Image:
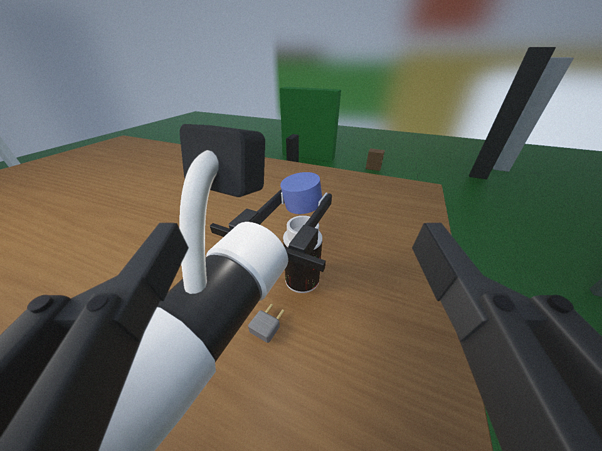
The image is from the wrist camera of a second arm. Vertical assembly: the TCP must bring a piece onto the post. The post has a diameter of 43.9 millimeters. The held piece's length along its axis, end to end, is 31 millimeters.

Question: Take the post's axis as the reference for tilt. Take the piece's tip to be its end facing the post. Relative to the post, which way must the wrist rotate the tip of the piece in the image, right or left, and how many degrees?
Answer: Left, 10 degrees

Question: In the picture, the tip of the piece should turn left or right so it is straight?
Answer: left

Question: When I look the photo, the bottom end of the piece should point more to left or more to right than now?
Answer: left
